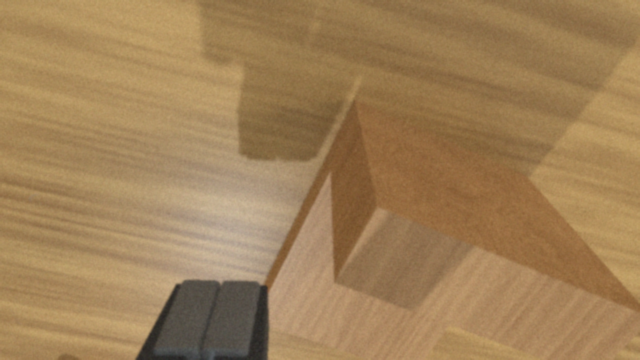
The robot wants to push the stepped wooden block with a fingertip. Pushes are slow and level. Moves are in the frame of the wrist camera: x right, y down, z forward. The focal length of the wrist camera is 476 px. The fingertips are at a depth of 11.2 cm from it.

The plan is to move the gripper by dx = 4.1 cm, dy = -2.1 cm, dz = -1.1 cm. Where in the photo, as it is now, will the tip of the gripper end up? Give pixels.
(404, 221)

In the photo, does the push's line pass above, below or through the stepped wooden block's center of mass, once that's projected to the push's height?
Above it

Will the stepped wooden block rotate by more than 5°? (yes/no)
yes

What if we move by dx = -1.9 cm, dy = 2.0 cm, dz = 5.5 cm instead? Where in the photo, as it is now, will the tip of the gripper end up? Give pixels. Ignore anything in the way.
(202, 321)

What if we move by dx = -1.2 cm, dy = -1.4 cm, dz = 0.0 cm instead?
(172, 247)

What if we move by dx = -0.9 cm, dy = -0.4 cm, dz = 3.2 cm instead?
(214, 265)
